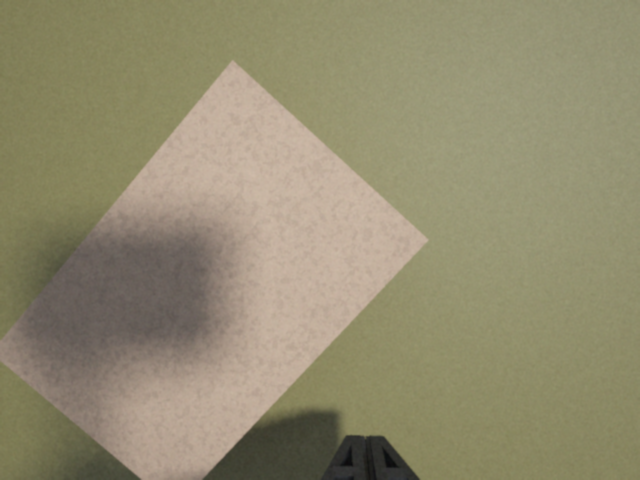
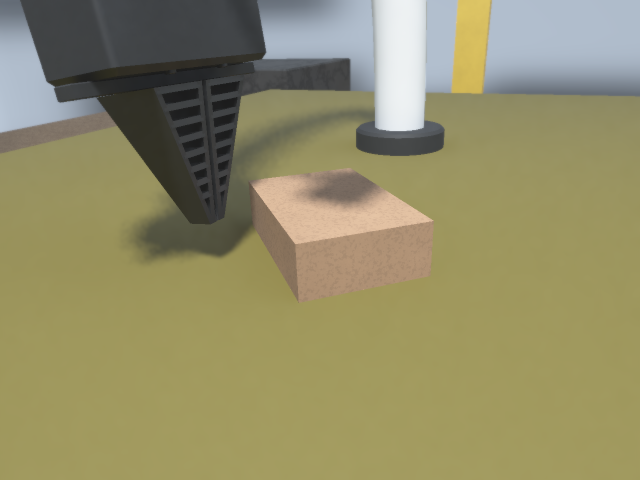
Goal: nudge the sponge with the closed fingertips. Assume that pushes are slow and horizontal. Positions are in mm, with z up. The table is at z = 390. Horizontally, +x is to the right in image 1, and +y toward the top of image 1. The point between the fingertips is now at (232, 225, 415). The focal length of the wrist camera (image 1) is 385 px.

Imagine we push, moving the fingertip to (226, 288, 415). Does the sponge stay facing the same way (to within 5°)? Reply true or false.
false

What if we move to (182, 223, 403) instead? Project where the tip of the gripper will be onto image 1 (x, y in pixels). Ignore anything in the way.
(208, 434)

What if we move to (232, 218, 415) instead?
(363, 479)

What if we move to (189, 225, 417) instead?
(217, 459)

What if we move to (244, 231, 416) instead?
(409, 442)
